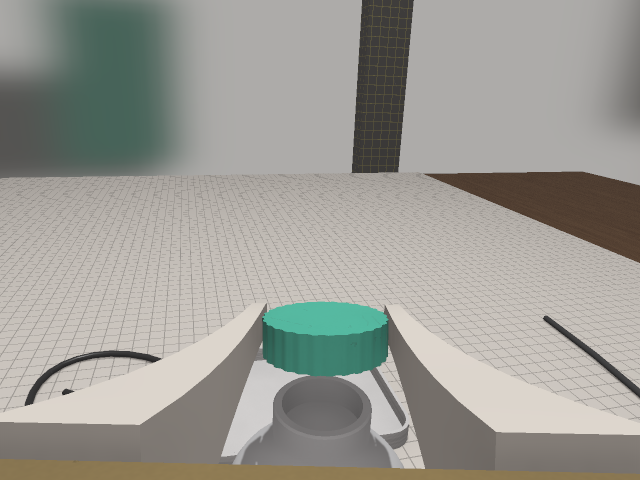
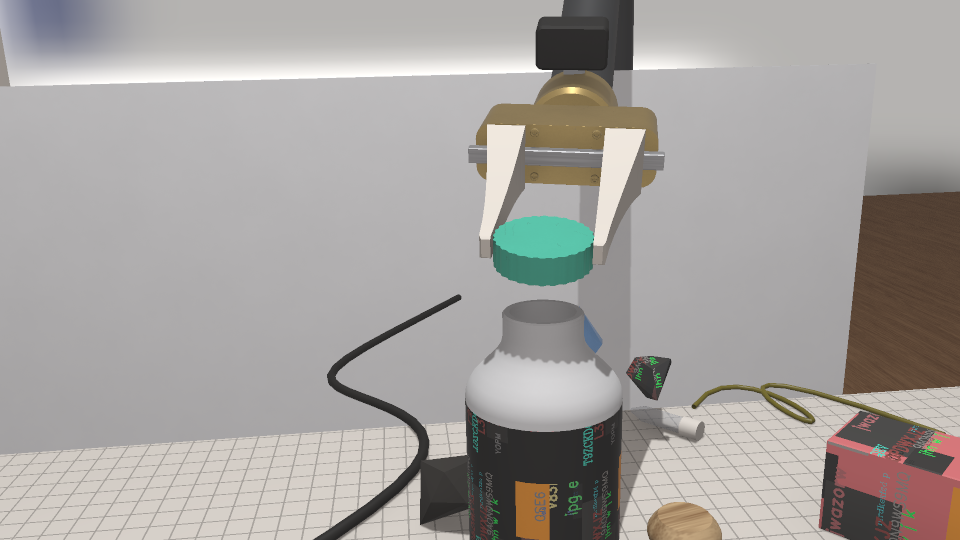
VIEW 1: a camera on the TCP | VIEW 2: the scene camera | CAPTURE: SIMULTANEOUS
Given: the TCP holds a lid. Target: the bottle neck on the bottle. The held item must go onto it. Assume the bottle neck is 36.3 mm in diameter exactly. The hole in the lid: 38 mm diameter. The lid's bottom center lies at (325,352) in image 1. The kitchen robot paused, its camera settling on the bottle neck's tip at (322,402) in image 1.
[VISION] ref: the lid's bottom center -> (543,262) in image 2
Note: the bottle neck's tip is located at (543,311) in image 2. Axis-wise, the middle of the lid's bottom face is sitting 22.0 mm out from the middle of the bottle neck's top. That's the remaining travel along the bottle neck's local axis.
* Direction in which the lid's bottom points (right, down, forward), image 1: [0.00, 1.00, 0.09]
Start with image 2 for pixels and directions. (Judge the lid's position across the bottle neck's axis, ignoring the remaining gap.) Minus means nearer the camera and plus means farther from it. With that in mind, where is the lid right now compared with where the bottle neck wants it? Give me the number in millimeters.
+1 mm
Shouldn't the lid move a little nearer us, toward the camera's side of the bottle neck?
Yes
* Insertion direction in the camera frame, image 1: [-0.04, 0.95, 0.31]
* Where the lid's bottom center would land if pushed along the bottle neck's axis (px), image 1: (322,404)
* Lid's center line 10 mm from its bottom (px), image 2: (543,241)
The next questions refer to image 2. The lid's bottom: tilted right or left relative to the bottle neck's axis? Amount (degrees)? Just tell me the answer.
Left, 1°
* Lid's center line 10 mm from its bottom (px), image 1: (325,324)
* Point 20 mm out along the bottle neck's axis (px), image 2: (542,267)
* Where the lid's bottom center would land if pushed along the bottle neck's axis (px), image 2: (543,310)
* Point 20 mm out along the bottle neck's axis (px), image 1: (324,355)
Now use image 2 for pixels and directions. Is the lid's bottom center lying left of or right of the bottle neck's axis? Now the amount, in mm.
0 mm
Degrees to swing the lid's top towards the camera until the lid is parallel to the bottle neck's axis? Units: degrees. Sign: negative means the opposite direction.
-12
